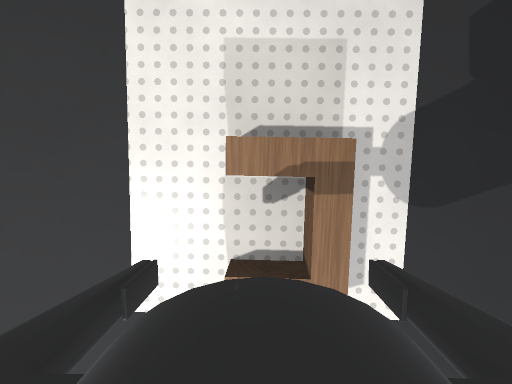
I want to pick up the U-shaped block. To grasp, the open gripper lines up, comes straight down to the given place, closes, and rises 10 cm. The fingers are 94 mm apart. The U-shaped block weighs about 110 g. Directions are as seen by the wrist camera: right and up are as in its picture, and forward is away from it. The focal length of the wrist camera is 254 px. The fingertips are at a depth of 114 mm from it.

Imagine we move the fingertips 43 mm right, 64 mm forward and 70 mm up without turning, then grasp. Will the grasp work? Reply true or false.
false
